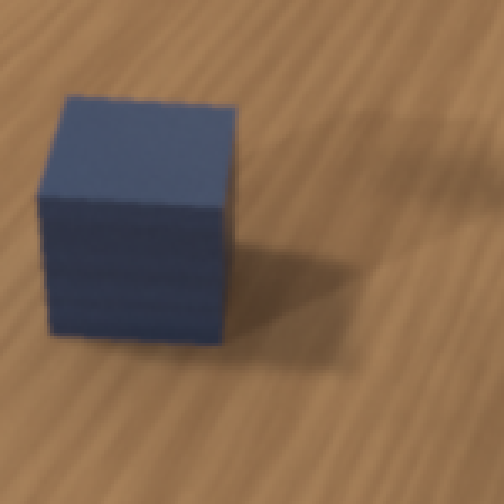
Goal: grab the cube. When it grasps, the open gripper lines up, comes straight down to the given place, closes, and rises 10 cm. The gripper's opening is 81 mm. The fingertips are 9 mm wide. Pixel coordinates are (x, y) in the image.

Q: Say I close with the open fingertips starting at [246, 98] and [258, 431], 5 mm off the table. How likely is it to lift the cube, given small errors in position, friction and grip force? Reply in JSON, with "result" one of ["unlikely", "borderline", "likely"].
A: {"result": "borderline"}
